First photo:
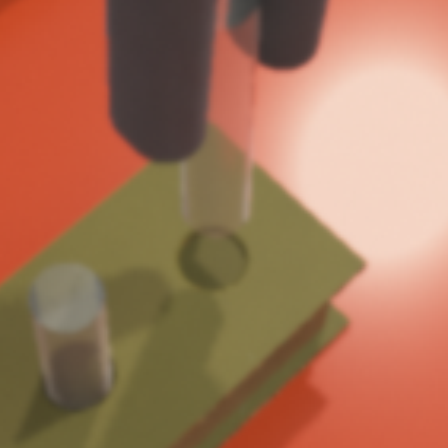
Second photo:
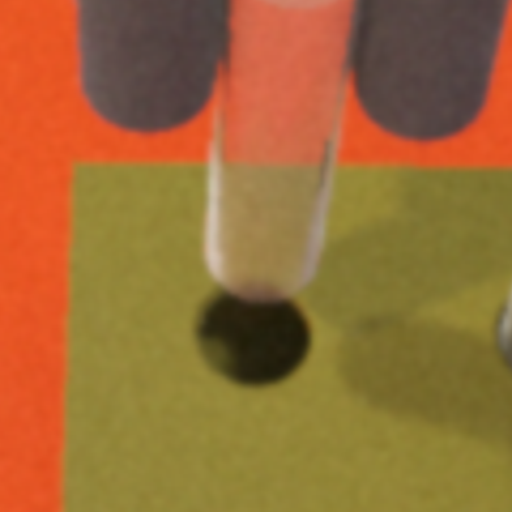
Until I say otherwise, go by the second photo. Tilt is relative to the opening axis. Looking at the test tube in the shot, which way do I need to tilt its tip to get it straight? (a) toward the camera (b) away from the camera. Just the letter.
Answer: a
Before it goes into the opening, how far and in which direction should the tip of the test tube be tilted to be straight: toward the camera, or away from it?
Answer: 2° toward the camera
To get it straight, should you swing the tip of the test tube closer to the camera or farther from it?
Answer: closer
